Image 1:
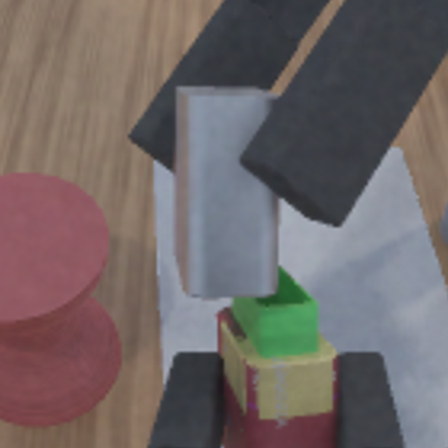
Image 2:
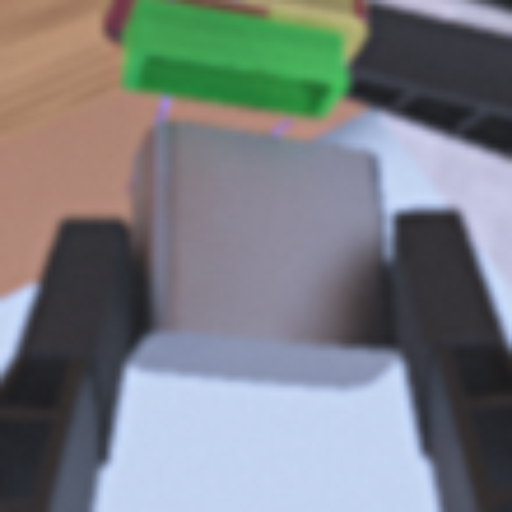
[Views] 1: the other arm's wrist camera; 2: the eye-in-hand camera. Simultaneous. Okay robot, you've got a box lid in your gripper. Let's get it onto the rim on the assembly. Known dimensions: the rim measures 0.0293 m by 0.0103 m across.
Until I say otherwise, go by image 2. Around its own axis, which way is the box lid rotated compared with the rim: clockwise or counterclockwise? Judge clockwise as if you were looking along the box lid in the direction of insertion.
clockwise

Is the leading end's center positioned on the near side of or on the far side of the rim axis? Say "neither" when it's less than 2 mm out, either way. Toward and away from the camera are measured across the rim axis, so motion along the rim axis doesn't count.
far side

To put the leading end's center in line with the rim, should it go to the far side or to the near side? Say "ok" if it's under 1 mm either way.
near side

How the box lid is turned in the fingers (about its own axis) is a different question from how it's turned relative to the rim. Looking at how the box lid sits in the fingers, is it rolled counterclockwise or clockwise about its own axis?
clockwise

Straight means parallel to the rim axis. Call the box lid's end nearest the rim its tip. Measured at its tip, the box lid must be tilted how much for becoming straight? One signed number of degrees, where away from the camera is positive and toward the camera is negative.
-2°

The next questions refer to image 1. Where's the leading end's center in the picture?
(221, 270)

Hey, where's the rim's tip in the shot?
(271, 285)

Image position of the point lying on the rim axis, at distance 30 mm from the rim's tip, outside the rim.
(266, 118)

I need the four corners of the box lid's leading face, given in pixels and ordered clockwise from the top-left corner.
(172, 248), (249, 247), (281, 297), (184, 299)

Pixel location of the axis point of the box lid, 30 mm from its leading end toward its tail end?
(224, 92)

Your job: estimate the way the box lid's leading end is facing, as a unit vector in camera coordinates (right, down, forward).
[-0.03, 0.99, 0.16]

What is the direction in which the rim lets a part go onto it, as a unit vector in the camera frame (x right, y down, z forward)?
[0.02, 0.99, 0.15]

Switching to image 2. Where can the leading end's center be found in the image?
(256, 160)

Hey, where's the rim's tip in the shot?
(233, 87)

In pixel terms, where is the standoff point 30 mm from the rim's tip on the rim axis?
(231, 296)

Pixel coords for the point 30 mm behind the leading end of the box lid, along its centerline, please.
(265, 362)

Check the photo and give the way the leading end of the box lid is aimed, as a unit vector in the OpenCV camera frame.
[-0.05, -0.79, 0.61]

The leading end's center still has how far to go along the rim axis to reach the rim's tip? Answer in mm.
5.1 mm

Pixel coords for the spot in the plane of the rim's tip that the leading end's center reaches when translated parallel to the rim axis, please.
(256, 129)

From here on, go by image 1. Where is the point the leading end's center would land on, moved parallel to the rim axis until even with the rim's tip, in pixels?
(222, 298)
